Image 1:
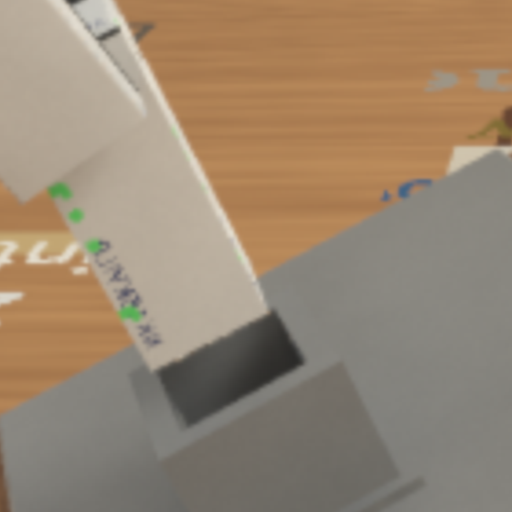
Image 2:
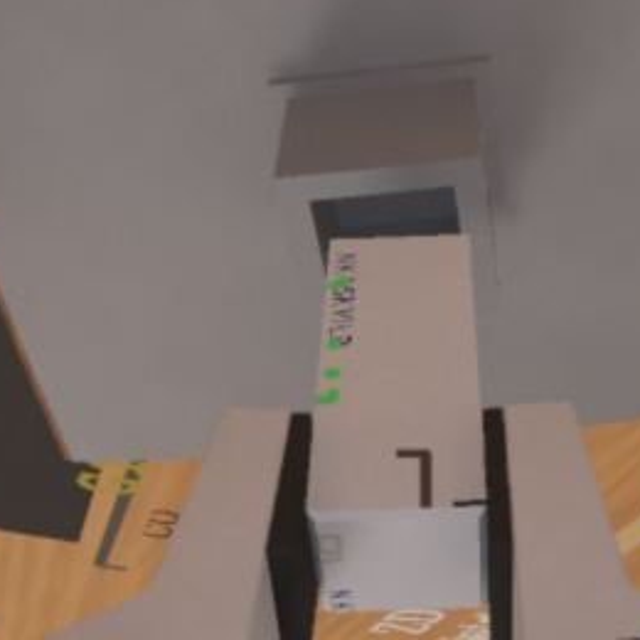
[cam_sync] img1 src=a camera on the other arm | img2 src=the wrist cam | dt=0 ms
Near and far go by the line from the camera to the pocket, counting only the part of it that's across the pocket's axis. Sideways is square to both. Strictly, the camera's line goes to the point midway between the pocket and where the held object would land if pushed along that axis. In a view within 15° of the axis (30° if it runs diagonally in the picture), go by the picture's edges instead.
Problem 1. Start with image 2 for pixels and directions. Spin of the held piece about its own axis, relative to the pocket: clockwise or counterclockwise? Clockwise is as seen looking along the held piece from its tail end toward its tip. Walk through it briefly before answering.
Across its tip, its midline runs from (342, 287) to (464, 283)
Matched to the pocket, that would run from (342, 291) to (463, 279)
So it's rolled about 5° clockwise
=> Clockwise
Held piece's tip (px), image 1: (204, 319)
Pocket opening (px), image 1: (229, 367)
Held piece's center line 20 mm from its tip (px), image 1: (124, 171)
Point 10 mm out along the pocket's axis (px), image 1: (191, 297)
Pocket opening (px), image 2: (391, 250)
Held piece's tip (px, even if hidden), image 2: (403, 286)
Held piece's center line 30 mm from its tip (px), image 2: (401, 502)
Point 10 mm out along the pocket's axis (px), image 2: (390, 309)
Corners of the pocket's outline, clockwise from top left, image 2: (308, 200), (454, 185), (469, 296), (333, 309)
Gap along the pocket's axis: 6.3 mm
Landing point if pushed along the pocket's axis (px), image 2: (403, 249)
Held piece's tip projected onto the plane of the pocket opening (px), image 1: (228, 362)
